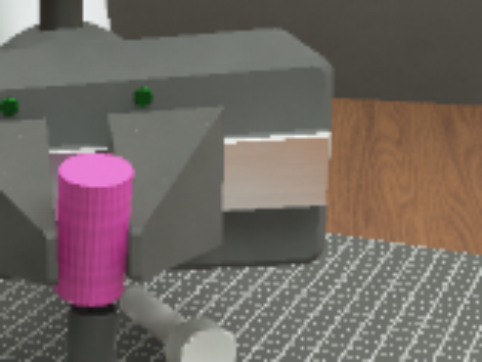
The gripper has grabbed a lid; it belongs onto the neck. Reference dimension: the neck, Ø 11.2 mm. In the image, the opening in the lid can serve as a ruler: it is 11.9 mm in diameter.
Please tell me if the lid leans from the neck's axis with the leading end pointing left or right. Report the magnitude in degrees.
Right, 1°
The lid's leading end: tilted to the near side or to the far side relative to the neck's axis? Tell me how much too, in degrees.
Far side, 14°
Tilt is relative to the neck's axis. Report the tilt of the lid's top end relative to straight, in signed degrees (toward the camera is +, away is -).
+14°
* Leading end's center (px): (88, 287)
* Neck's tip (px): (93, 308)
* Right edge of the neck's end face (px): (119, 309)
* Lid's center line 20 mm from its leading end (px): (93, 211)
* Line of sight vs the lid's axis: 57°
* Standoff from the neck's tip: 5.0 mm
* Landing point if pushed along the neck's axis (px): (87, 307)
